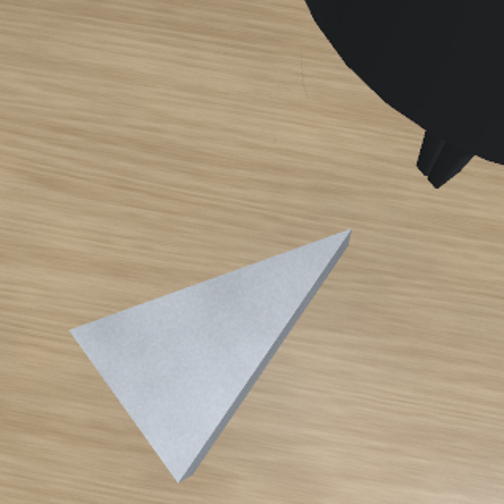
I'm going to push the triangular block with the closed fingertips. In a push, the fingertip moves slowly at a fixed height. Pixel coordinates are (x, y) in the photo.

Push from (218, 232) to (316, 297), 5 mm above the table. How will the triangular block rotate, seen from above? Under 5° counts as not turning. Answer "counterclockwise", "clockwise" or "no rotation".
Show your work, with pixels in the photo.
In the photo, it goes mostly right.
The center of mass is at (207, 347).
The push's line passes above the center of mass.
Pushing right, above the center of mass, turns it clockwise.
Answer: clockwise
